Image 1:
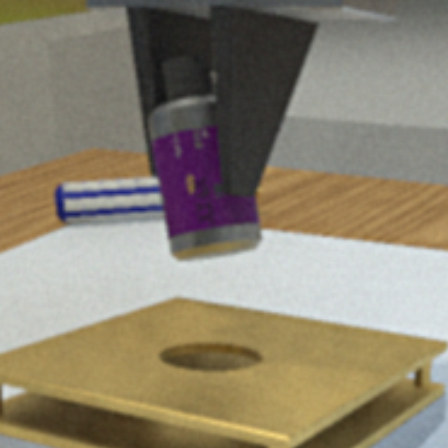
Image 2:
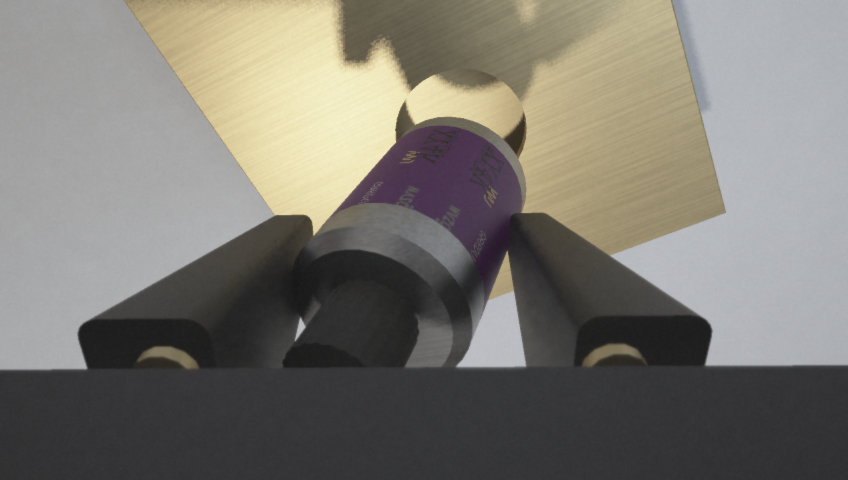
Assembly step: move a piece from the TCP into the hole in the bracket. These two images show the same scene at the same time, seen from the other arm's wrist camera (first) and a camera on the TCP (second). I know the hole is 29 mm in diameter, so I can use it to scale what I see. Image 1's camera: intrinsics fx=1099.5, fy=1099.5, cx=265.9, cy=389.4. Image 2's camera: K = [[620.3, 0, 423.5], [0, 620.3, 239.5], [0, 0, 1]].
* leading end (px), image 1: (217, 254)
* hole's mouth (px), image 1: (210, 356)
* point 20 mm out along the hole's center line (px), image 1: (212, 285)
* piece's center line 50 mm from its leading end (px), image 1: (187, 71)
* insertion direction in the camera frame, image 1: [-0.04, 0.95, 0.30]
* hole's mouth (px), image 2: (460, 133)
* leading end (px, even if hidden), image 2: (457, 179)
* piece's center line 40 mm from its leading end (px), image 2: (373, 317)
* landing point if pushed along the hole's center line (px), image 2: (452, 122)
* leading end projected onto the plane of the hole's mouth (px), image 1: (215, 353)
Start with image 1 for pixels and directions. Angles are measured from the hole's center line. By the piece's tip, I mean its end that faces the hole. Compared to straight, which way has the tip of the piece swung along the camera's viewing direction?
Toward the camera
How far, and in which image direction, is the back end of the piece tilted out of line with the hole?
10.6° to the left
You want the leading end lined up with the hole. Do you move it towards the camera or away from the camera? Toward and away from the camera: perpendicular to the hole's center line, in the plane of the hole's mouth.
towards
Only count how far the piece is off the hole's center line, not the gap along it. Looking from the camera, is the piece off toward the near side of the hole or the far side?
Far side
